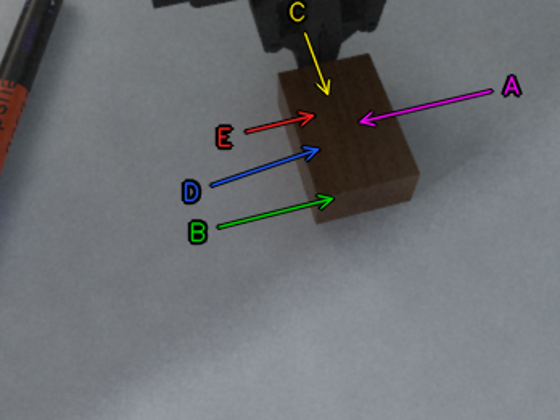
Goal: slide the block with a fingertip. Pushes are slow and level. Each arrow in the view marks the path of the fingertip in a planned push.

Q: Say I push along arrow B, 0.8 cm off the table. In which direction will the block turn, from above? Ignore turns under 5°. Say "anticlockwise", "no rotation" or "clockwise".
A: anticlockwise
